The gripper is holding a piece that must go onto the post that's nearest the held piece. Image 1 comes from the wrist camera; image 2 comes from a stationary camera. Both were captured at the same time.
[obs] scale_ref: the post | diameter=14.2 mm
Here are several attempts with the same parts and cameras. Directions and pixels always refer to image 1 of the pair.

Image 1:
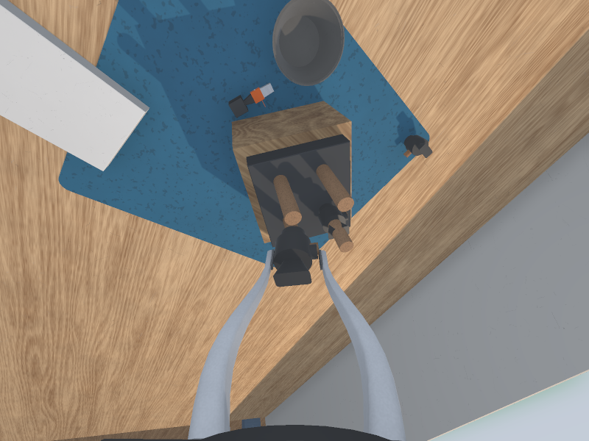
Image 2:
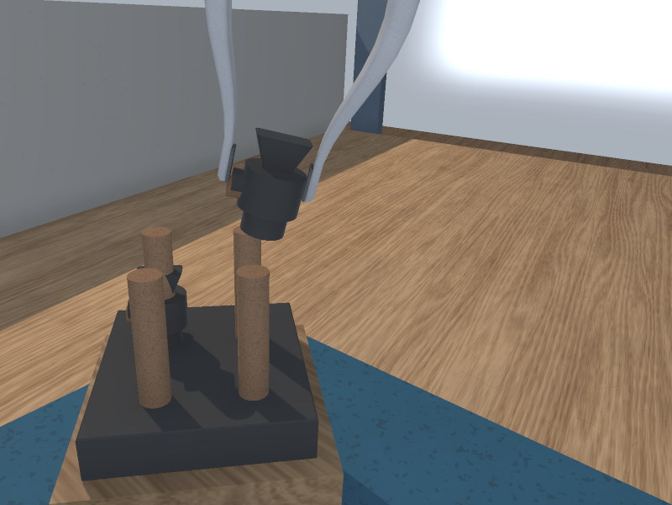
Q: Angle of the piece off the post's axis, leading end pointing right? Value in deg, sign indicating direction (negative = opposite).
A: 11.9

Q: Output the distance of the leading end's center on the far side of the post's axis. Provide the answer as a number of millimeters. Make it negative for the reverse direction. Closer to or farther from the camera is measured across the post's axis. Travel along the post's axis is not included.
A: 1.0
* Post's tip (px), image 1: [293, 218]
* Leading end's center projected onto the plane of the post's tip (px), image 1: [288, 220]

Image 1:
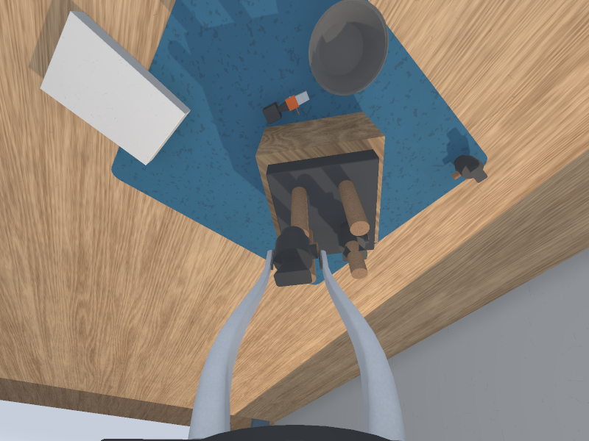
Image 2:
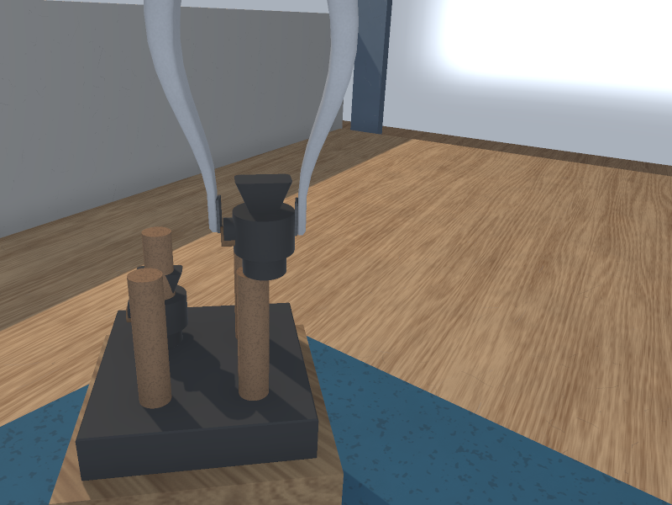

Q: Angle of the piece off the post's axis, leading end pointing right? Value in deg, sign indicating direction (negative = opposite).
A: -0.8

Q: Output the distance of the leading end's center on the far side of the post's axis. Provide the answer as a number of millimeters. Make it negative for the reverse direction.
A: -0.2
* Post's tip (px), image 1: [299, 235]
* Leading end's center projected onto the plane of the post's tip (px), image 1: [293, 235]

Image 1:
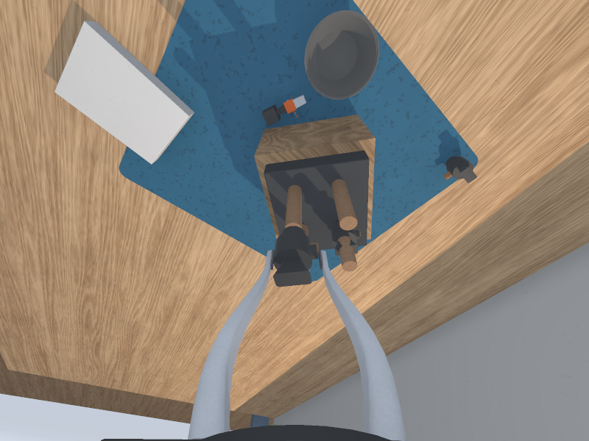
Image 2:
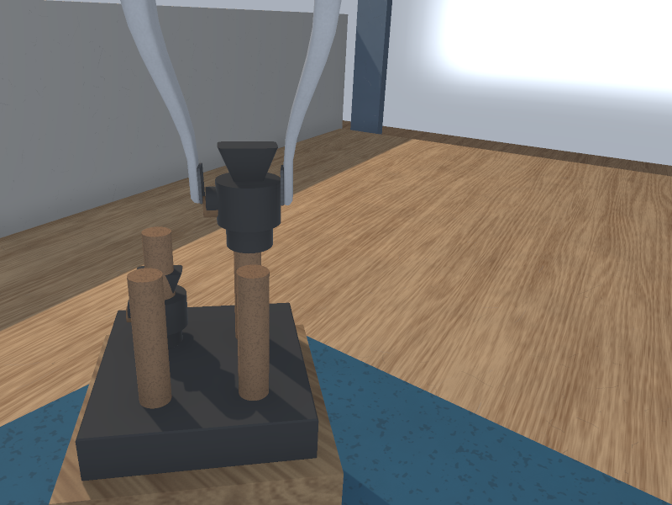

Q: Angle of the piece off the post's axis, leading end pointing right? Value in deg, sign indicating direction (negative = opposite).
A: -0.7

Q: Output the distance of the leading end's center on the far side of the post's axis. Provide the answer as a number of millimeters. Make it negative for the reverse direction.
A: -6.9
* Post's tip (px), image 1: [293, 229]
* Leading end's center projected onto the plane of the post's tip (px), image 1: [293, 223]

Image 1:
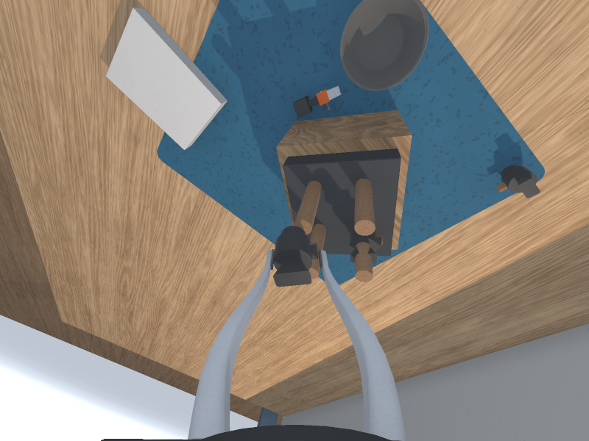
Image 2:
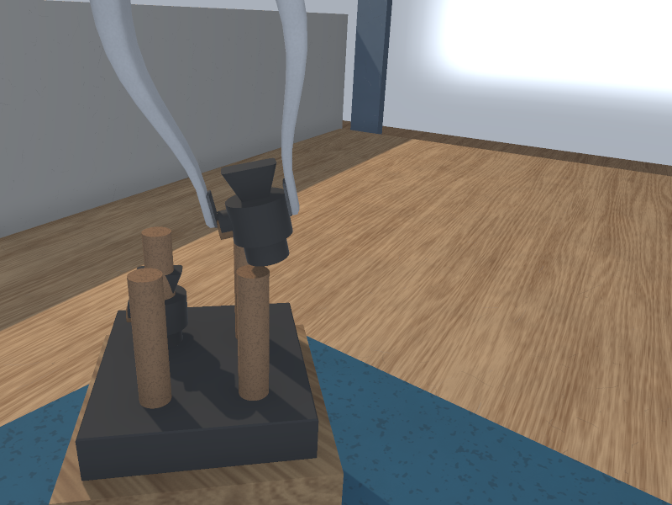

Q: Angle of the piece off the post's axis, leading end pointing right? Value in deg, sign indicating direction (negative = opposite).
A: -11.2

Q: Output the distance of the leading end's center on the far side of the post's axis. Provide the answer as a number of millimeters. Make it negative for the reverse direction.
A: 6.0
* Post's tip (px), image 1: [302, 227]
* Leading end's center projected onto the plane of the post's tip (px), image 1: [294, 231]

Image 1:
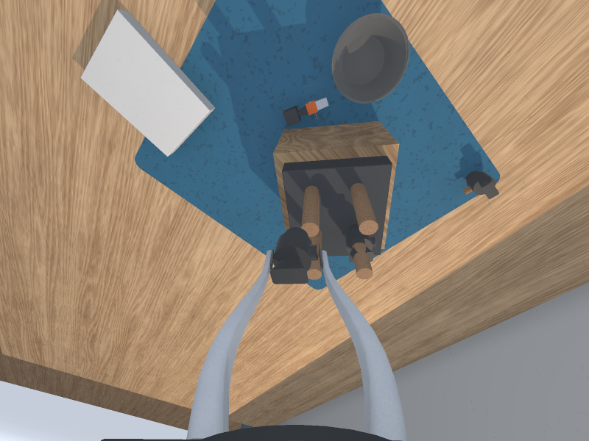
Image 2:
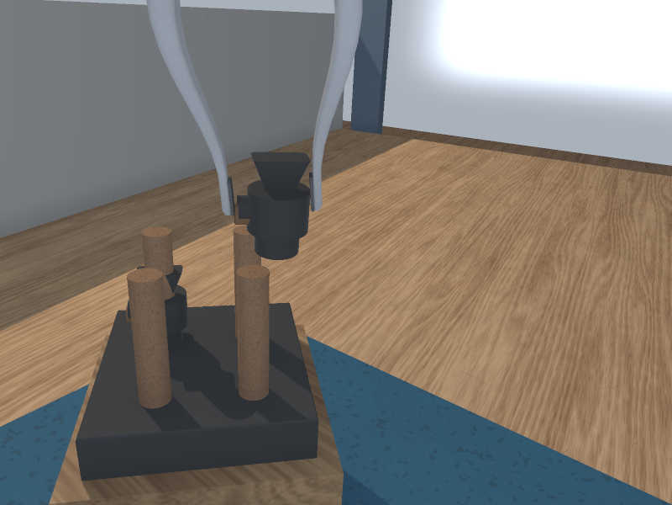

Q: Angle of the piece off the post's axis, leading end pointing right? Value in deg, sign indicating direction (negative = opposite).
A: 1.9

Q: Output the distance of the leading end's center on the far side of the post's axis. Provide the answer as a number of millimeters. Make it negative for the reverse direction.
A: 0.7
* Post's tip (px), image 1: [310, 229]
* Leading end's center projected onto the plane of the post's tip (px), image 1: [297, 229]

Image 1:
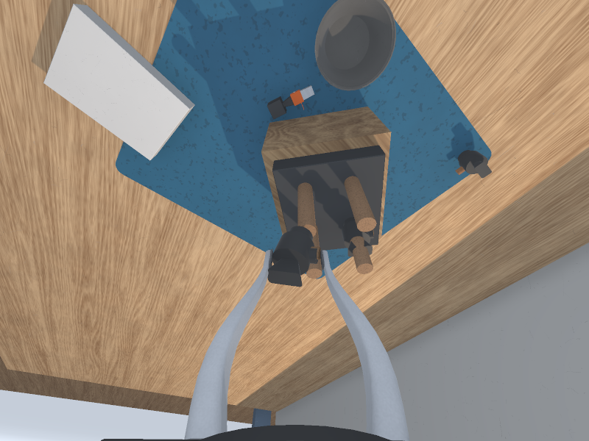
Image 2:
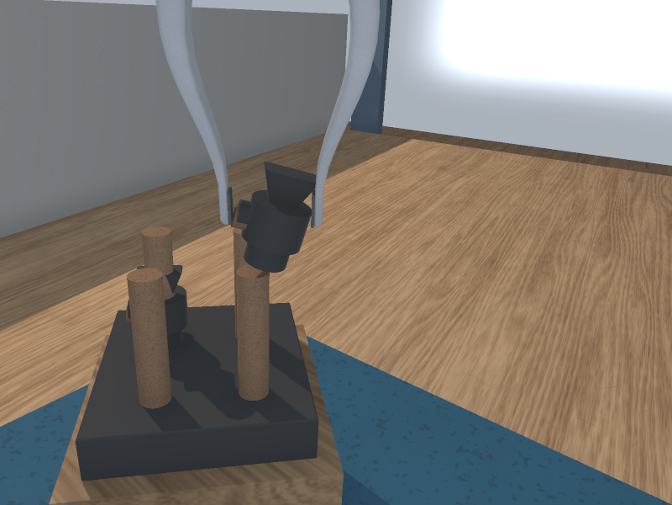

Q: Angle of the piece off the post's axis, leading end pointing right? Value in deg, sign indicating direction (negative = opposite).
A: 15.3

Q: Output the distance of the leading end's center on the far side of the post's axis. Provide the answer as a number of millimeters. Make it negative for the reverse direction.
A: -0.5
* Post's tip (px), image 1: [307, 231]
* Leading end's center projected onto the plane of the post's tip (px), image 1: [300, 231]
